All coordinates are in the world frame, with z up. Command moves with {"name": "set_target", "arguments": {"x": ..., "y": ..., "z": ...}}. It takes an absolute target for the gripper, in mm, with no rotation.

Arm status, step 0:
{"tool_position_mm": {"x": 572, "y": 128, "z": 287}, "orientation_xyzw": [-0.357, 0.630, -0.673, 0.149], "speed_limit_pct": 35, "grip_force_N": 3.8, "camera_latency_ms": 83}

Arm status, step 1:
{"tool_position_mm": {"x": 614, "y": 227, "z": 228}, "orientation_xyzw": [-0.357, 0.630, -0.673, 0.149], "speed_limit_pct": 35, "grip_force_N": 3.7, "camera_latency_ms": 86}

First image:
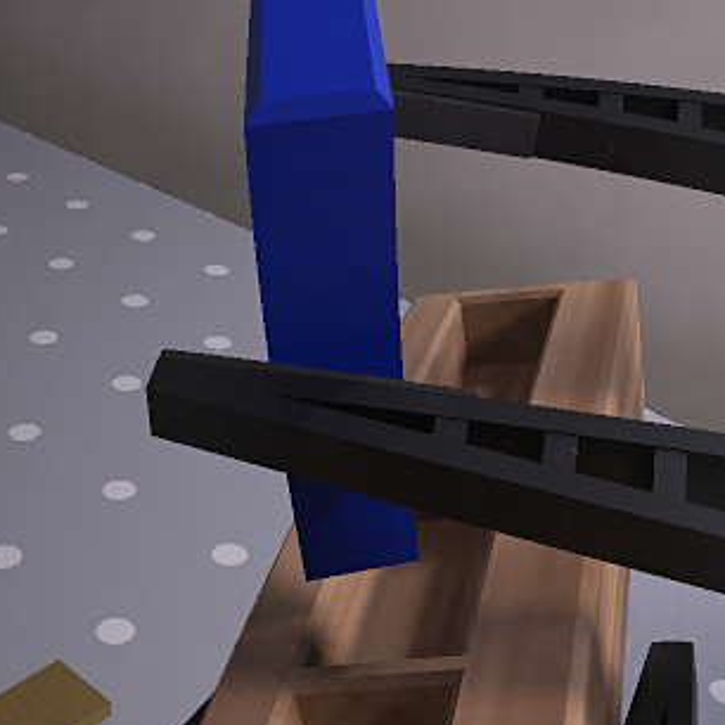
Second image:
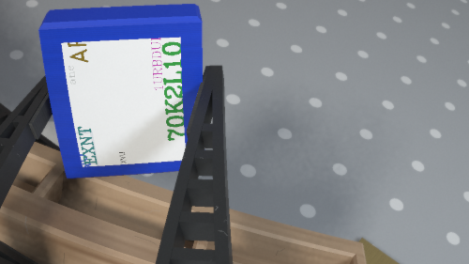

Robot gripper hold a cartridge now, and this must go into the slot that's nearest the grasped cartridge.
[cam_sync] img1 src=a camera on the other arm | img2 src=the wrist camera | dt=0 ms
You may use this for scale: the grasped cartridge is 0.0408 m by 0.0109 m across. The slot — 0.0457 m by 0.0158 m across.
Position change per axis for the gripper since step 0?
{"x": 42, "y": 99, "z": -59}

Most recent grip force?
3.7 N
